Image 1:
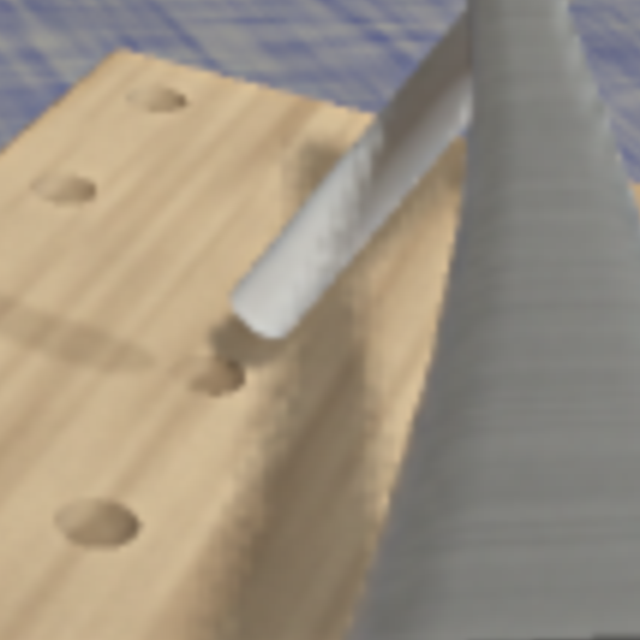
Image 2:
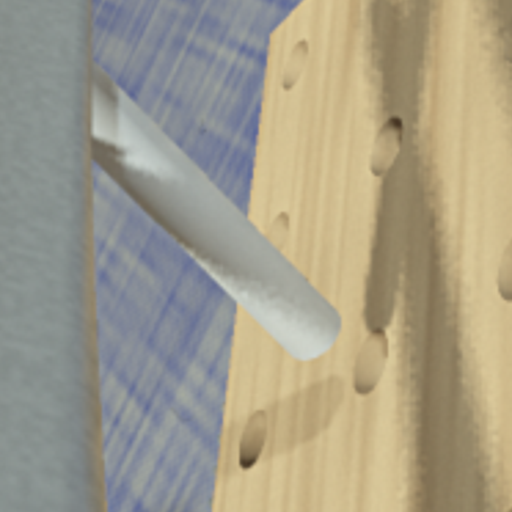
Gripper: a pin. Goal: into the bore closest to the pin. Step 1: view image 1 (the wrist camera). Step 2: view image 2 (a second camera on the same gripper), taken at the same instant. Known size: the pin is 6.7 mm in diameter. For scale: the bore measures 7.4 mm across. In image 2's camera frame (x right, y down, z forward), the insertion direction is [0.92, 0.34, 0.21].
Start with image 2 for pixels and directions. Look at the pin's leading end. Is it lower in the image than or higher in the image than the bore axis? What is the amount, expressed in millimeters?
higher, 1 mm
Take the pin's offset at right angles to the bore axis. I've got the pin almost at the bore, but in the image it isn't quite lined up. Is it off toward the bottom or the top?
top
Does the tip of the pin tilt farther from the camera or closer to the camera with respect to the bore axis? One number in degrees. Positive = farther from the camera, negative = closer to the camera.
21
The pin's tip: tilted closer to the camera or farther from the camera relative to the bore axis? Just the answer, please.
farther
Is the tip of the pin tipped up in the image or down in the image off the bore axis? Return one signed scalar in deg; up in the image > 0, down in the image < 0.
-20
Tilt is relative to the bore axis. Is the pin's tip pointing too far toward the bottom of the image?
Yes
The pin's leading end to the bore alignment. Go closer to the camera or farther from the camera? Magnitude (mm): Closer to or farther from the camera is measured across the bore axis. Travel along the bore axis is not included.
farther, 5 mm
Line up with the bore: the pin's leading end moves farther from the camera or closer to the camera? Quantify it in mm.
farther, 5 mm
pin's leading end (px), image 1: [258, 313]
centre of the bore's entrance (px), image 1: [208, 374]
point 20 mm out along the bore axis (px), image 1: [232, 195]
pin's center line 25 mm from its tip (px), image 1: [419, 122]
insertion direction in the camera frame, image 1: [-0.14, 0.91, 0.40]
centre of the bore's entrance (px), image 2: [370, 362]
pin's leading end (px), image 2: [313, 332]
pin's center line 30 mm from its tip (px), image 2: [143, 161]
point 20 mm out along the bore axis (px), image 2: [204, 304]
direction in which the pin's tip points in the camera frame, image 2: [0.62, 0.63, 0.47]
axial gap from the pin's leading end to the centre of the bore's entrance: 9 mm
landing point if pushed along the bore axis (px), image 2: [391, 359]
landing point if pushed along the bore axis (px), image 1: [247, 393]
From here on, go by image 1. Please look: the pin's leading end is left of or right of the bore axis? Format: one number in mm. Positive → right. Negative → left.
4
